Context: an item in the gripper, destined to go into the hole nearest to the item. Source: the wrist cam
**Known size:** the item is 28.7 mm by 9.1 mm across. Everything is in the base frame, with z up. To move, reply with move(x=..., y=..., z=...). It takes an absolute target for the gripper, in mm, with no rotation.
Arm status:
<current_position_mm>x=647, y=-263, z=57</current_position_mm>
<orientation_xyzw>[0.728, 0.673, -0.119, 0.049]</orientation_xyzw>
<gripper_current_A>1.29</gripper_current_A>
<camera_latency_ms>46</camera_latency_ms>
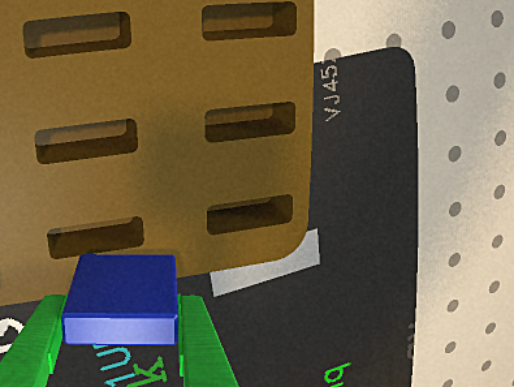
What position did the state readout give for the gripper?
x=647, y=-263, z=57

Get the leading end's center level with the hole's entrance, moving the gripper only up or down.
move(x=647, y=-263, z=44)

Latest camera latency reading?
46 ms

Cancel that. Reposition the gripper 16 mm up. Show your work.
Now at x=647, y=-263, z=57
Move by x=0, y=0, z=16
x: 647 + 0 = 647
y: -263 + 0 = -263
z: 57 + 16 = 73
=> move(x=647, y=-263, z=73)
